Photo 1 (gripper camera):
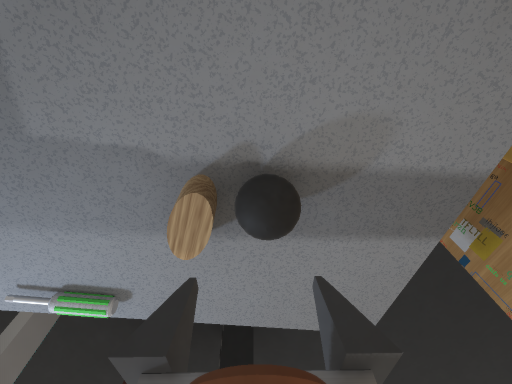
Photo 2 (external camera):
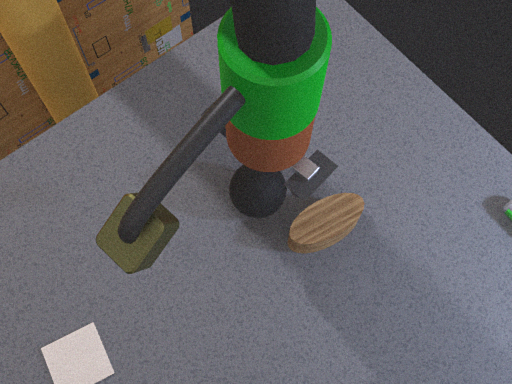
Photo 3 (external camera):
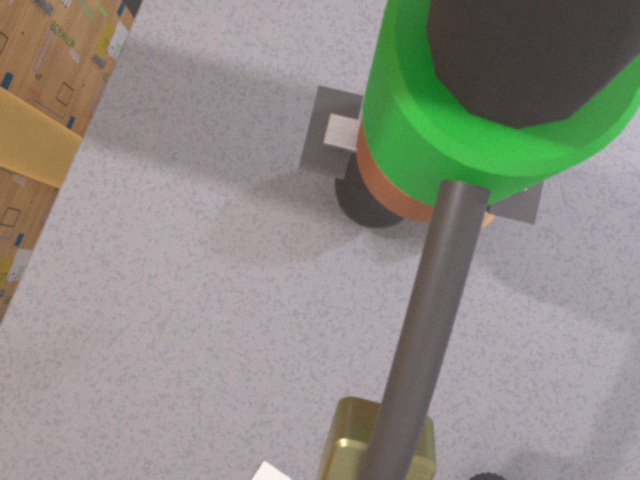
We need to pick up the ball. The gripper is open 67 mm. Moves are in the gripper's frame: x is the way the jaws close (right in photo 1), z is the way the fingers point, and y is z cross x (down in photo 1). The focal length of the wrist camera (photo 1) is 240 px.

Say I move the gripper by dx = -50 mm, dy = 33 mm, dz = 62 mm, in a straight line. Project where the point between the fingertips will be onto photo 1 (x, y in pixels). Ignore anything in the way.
(196, 246)

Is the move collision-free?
Yes.

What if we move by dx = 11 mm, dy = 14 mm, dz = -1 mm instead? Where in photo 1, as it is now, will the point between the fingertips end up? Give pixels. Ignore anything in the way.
(274, 298)

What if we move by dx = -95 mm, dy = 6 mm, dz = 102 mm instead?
(154, 195)

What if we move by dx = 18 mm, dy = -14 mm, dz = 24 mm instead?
(282, 234)

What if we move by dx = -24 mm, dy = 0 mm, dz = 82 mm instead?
(226, 200)
